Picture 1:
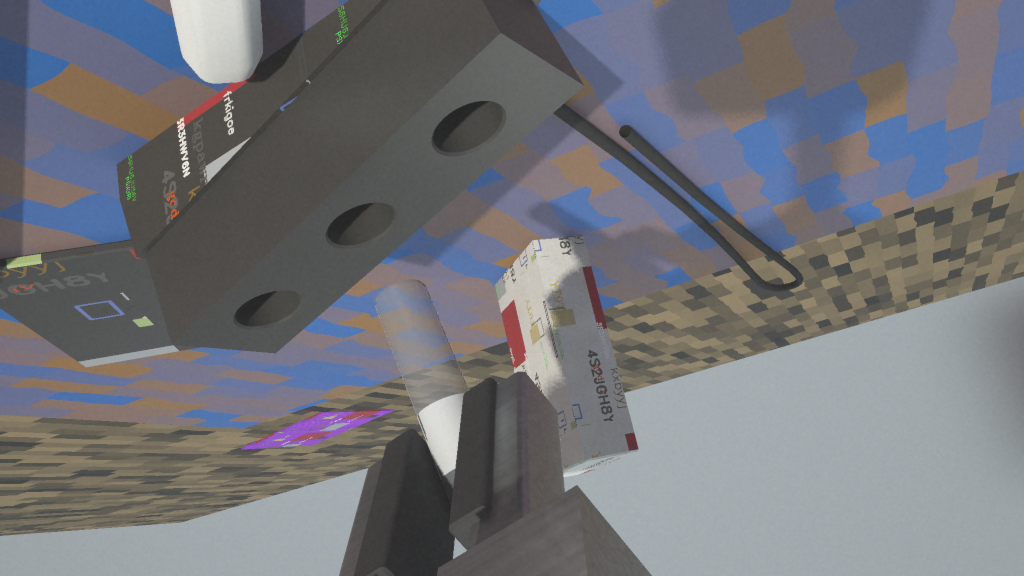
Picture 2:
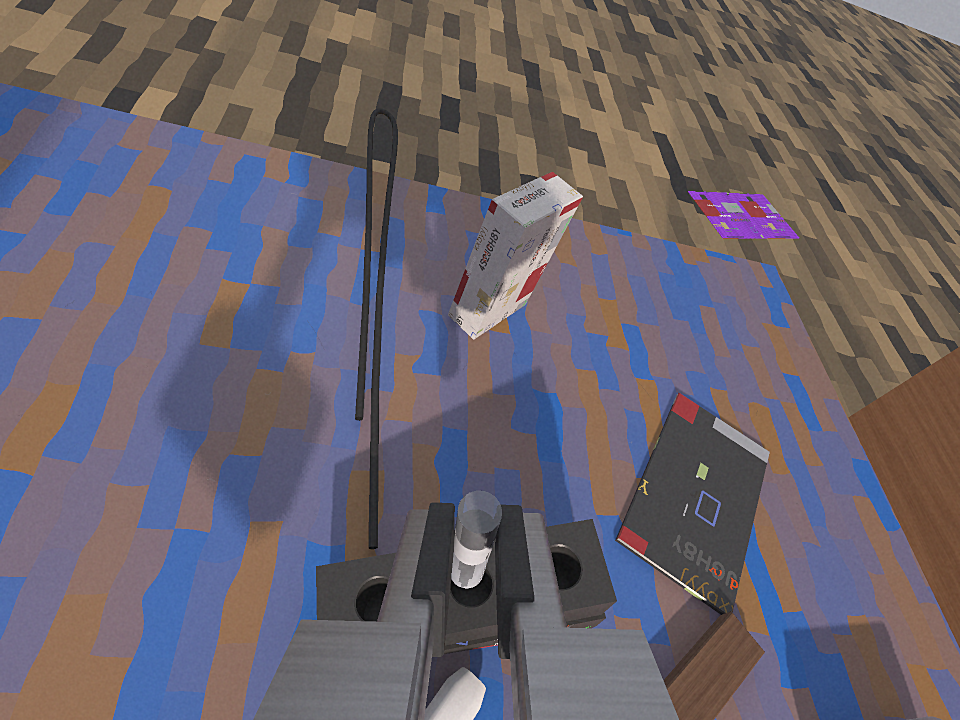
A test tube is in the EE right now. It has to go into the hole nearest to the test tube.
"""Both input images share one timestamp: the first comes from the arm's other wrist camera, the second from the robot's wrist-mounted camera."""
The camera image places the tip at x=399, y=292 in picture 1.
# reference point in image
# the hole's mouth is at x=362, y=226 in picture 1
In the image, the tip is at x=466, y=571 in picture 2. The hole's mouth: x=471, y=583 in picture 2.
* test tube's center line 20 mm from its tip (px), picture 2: x=471, y=550
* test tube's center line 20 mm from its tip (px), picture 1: x=436, y=386
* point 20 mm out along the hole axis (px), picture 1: x=397, y=309
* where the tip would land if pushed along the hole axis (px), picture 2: x=465, y=584
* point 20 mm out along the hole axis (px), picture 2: x=473, y=567

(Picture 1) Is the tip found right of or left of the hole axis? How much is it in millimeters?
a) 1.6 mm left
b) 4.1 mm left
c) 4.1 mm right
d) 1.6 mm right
d

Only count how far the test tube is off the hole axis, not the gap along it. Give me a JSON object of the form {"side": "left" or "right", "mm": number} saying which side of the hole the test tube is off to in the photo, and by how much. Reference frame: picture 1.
{"side": "right", "mm": 1.6}
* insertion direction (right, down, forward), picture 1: [-0.41, -0.82, 0.41]

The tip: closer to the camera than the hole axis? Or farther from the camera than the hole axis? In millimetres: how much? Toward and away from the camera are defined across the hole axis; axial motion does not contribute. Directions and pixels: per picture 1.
1.3 mm closer

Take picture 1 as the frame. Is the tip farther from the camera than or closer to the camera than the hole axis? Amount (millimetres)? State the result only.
1.3 mm closer

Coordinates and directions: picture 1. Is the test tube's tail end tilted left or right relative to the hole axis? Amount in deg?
1° left
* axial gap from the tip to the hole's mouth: 17.5 mm

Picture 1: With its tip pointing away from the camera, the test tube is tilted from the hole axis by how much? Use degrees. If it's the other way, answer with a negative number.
-3

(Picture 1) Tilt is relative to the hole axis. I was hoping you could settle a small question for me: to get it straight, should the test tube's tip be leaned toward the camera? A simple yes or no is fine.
No
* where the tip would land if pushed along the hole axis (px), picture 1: x=368, y=220

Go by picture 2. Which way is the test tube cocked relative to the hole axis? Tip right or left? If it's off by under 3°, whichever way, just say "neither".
neither

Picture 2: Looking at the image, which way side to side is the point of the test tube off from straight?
Left
